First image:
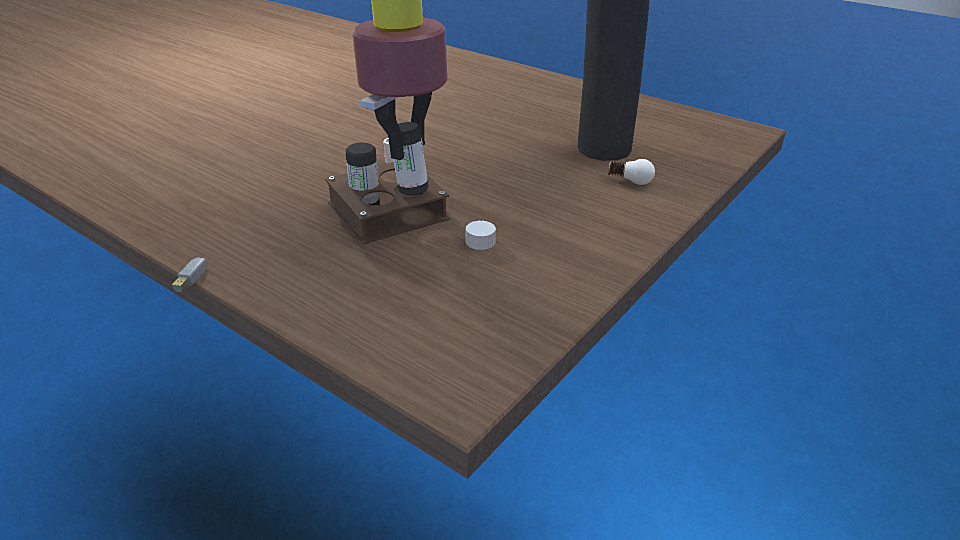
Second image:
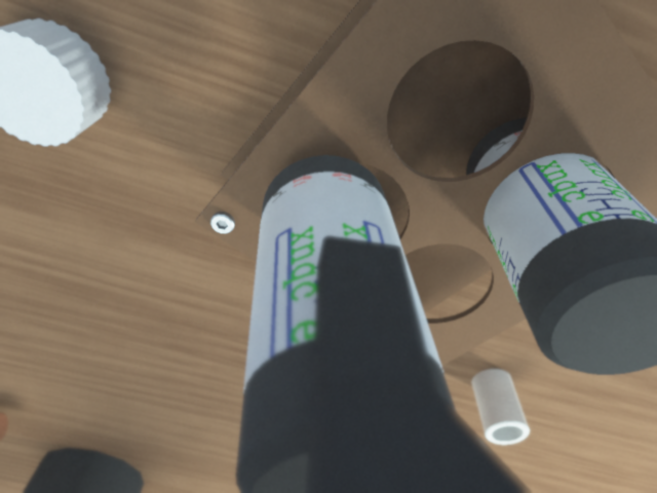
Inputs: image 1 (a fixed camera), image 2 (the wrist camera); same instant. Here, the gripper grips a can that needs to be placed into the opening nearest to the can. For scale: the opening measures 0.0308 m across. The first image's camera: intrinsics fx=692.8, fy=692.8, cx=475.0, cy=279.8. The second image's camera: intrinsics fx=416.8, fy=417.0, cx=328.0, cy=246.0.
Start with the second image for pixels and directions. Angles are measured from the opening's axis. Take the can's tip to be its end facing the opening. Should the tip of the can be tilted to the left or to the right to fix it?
The tip should be tilted to the right.
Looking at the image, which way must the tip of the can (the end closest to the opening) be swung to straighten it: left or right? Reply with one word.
right
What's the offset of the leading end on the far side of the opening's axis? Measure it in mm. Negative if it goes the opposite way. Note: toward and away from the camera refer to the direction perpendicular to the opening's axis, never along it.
-4.4
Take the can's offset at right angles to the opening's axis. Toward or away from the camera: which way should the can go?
Away from the camera
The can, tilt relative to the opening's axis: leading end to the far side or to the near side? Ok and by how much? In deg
Near side, 1°
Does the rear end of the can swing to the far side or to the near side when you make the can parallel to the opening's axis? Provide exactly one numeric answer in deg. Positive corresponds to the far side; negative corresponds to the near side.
-1
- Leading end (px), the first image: (413, 190)
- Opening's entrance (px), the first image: (410, 189)
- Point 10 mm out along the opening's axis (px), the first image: (409, 180)
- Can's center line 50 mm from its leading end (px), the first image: (406, 141)
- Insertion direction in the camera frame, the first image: [-0.01, 0.81, 0.58]
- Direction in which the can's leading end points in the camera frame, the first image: [0.10, 0.84, 0.53]
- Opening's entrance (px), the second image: (348, 217)
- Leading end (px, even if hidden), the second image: (323, 207)
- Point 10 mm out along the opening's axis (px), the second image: (348, 240)
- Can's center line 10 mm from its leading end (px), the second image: (326, 231)
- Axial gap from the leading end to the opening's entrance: 2.8 mm
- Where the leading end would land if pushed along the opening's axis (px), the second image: (324, 201)
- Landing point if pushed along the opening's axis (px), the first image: (414, 192)
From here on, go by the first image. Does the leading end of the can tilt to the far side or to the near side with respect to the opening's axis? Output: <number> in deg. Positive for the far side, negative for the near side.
-4
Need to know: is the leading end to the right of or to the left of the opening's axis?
Right
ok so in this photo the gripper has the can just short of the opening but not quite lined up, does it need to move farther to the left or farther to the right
farther to the left
